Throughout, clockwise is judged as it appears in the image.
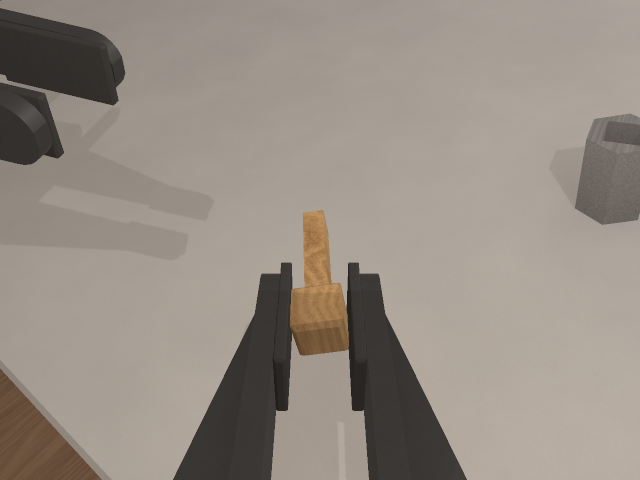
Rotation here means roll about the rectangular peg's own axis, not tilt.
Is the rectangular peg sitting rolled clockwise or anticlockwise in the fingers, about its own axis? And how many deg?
anticlockwise, 10°
